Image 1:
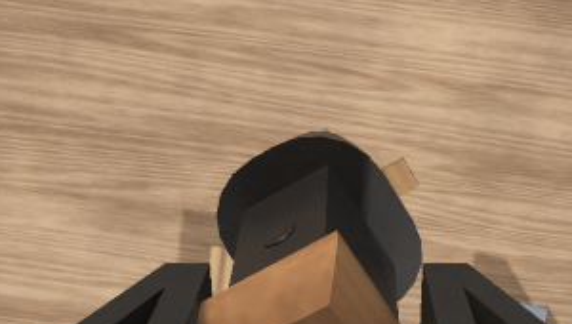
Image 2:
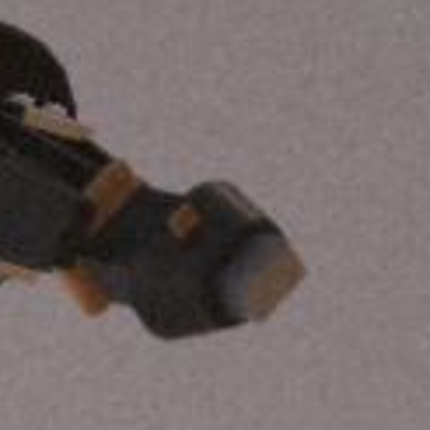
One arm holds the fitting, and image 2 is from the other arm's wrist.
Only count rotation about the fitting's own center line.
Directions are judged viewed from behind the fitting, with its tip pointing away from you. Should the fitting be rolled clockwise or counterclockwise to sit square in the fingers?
Clockwise

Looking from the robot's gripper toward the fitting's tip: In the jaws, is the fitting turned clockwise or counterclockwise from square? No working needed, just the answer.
Counterclockwise
